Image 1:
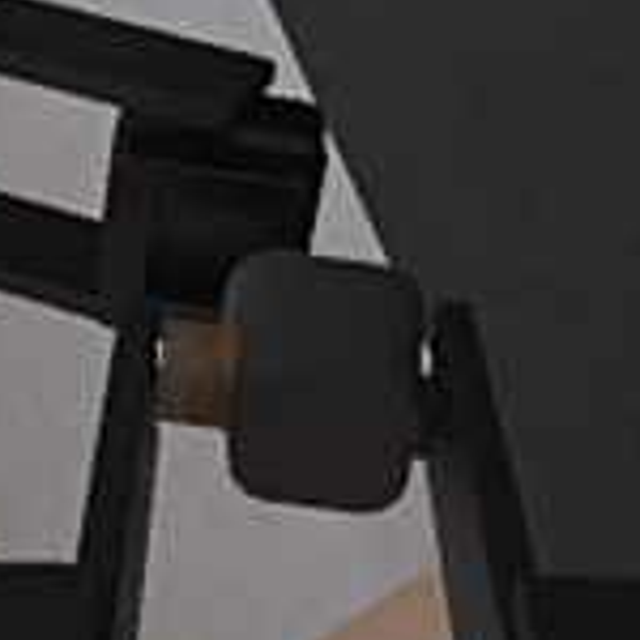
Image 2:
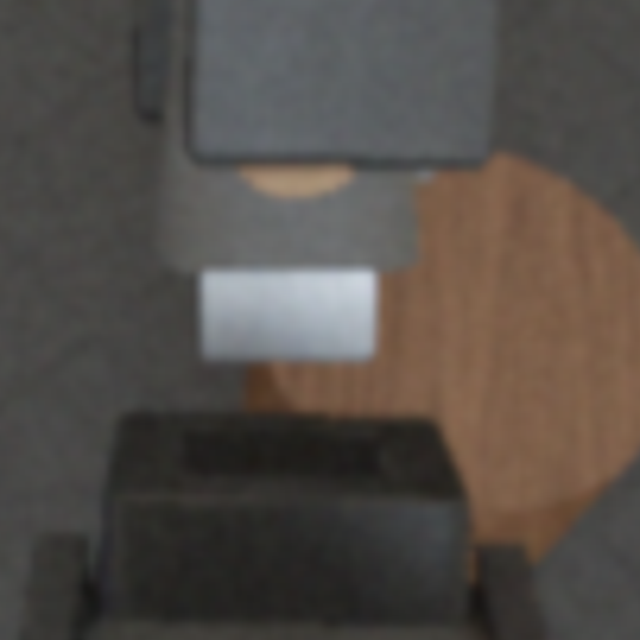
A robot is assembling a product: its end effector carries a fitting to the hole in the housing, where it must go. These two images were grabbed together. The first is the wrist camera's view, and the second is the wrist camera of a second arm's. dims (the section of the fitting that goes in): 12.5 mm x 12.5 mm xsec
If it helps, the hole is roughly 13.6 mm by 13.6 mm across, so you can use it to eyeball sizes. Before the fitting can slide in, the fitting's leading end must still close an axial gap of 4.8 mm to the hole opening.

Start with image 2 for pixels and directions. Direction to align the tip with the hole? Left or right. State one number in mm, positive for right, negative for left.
0.2
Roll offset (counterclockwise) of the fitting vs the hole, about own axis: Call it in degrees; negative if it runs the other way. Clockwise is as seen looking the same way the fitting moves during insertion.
2
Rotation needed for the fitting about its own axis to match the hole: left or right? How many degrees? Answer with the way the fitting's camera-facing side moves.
Left, 2°
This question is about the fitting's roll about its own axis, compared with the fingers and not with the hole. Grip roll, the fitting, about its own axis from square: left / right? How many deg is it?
Left, 7°
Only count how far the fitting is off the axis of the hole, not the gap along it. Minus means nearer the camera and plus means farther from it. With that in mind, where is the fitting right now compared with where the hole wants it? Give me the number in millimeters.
+14.0 mm
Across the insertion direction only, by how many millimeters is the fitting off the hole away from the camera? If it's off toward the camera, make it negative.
+14.0 mm
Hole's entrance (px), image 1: (204, 259)
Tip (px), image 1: (318, 299)
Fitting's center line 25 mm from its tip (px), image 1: (322, 423)
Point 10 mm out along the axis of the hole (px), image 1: (200, 302)
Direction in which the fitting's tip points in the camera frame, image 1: [0.05, -0.36, 0.93]
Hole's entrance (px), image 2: (283, 451)
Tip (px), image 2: (282, 343)
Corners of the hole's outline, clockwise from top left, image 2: (188, 426), (372, 429), (387, 478), (184, 474)
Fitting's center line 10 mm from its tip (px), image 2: (283, 214)
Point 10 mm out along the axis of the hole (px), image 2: (286, 311)
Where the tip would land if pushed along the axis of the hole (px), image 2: (281, 405)
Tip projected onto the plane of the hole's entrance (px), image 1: (317, 279)
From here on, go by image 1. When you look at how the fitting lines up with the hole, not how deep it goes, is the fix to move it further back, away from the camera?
No
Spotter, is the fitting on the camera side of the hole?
No
